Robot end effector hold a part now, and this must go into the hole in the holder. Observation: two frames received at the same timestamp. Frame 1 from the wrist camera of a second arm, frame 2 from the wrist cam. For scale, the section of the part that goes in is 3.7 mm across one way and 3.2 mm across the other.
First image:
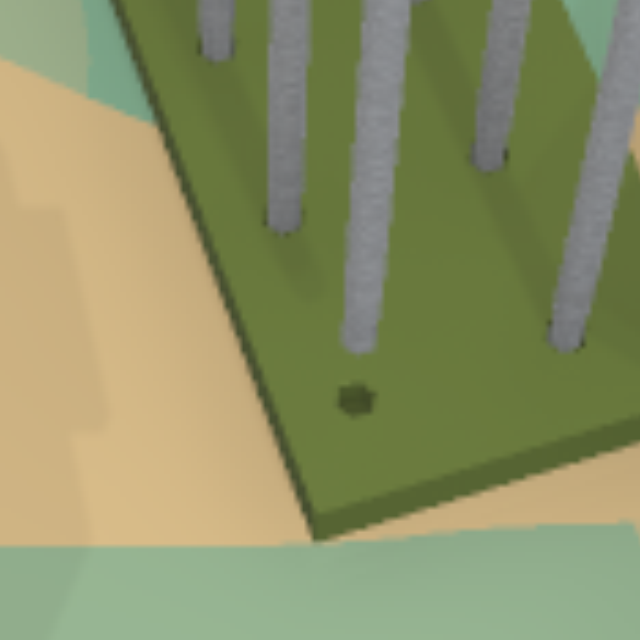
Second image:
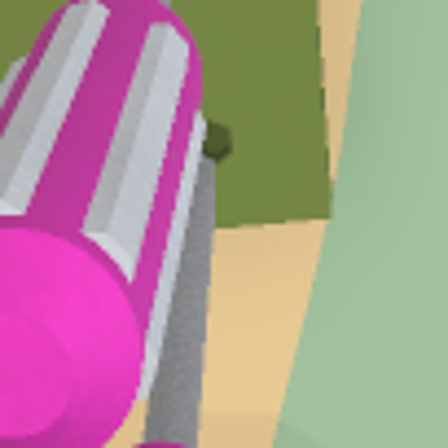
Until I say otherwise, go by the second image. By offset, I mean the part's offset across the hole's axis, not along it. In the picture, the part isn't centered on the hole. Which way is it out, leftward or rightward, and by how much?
Leftward, 0.7 mm

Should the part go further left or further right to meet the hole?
right
